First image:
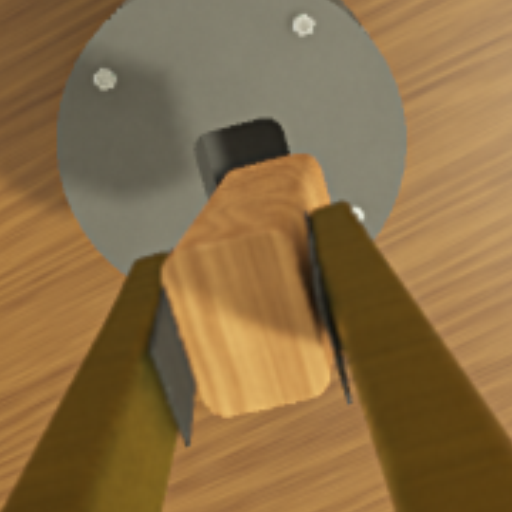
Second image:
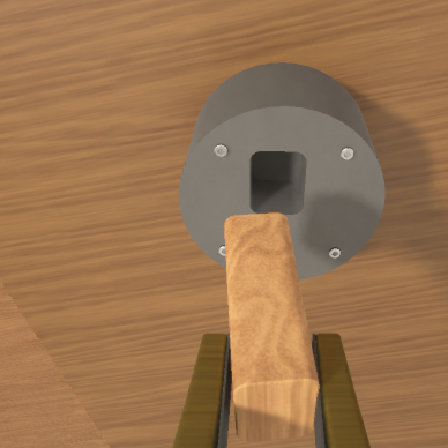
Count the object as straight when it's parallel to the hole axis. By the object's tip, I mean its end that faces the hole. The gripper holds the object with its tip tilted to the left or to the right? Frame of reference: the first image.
The tip is tilted to the right.

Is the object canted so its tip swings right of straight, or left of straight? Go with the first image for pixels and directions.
Right

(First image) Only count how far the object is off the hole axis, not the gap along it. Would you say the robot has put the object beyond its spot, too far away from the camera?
No

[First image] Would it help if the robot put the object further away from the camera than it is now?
Yes

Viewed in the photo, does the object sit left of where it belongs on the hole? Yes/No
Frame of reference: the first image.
No

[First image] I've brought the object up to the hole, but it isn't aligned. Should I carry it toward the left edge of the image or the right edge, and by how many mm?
The left edge, 7.0 mm

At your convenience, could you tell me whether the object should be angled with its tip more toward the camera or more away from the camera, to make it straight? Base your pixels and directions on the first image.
Toward

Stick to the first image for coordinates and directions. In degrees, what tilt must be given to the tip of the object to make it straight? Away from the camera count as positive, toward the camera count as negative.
-4°

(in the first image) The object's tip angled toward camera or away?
away
